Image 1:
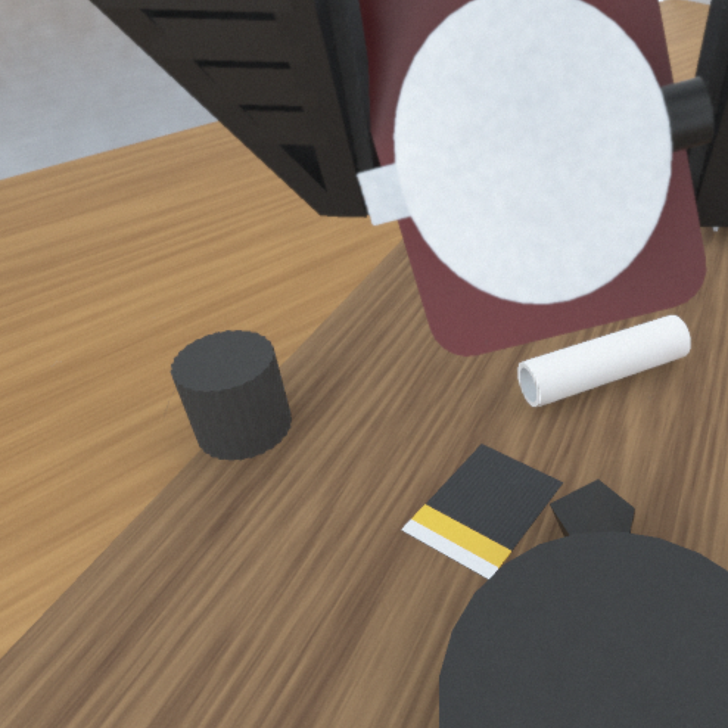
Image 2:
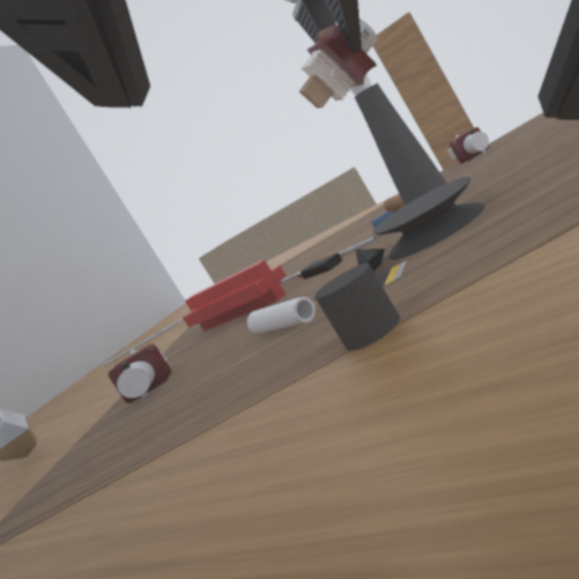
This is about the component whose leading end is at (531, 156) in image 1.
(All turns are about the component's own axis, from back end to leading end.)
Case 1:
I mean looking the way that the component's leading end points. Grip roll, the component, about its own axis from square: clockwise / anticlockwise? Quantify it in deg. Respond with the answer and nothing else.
16 degrees anticlockwise
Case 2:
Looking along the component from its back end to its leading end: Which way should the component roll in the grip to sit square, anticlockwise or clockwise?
clockwise
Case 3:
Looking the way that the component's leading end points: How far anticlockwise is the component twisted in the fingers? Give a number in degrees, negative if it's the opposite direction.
16
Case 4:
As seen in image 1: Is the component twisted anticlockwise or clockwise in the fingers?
anticlockwise
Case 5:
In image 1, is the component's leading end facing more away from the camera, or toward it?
away
